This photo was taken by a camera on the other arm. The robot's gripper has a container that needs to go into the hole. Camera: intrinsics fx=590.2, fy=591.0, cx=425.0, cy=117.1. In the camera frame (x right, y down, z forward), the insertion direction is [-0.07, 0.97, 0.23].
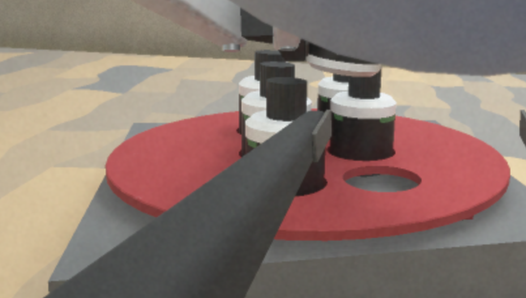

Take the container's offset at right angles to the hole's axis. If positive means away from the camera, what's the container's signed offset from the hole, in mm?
+6.7 mm
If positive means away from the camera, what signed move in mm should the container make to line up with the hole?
-6.7 mm
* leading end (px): x=342, y=70
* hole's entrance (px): x=382, y=178
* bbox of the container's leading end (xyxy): [310, 64, 373, 76]
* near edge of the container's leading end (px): x=341, y=74
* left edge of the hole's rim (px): x=342, y=176
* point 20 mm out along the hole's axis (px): x=385, y=123
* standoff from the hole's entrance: 36.8 mm
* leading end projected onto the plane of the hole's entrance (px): x=338, y=170
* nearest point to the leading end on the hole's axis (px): x=388, y=75
